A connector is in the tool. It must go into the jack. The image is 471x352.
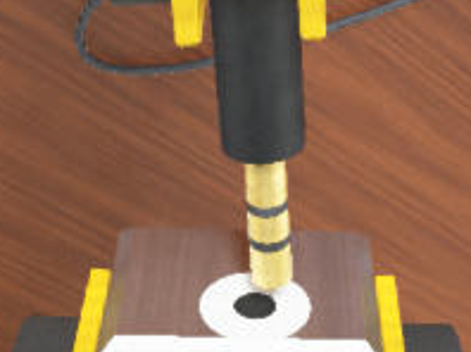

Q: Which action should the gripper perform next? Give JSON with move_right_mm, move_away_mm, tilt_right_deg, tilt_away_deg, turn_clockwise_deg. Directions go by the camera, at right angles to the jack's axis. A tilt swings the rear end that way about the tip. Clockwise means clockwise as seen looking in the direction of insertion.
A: {"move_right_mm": -1.4, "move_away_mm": -0.1, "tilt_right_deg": 5, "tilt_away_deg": 0, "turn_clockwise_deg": 0}
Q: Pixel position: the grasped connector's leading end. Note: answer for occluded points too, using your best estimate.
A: [272, 281]
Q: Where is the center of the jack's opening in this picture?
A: [255, 306]
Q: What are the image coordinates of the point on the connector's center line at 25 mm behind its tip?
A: [255, 23]
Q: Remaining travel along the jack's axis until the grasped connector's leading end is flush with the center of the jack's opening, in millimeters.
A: 2.6 mm
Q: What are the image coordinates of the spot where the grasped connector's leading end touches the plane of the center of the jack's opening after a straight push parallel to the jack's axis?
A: [271, 305]
